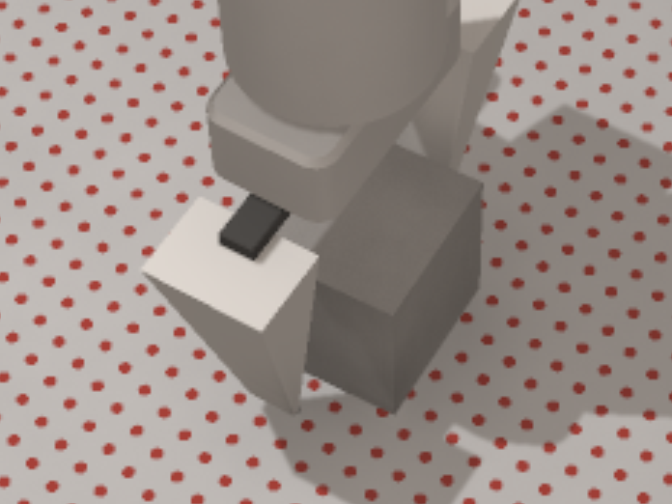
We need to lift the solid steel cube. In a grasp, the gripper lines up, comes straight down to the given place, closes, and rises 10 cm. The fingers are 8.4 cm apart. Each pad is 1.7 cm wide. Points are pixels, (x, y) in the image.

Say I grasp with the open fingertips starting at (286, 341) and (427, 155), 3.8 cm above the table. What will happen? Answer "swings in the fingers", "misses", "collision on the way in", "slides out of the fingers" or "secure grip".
secure grip
